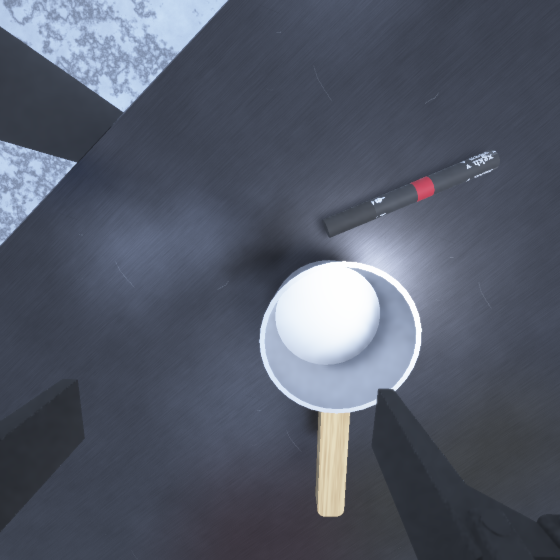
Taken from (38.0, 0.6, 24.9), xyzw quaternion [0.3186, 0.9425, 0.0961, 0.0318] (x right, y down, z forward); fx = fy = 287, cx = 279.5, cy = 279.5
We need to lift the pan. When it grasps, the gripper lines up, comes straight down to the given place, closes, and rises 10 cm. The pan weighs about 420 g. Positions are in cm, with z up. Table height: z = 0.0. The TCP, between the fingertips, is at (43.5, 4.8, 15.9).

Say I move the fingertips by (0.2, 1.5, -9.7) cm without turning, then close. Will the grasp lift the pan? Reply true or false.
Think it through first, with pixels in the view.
Open fingertips: (189, 336) and (339, 341)
Their height above the table: 6.2 cm
Way in: clear.
Between the pads: nothing. They close 0.3 cm short of it.
Answer: false

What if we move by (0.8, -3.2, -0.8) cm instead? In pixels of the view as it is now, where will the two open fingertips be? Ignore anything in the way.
(17, 347) and (301, 355)
